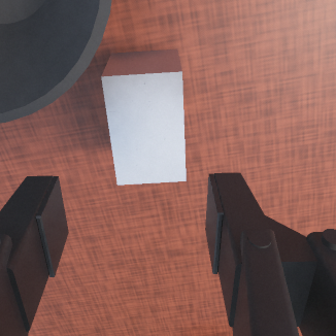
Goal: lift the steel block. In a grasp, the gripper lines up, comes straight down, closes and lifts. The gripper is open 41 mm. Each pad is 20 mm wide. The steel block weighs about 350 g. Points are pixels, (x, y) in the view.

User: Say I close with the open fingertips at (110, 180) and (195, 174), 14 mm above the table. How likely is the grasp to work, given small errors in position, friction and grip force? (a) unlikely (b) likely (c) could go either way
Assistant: c
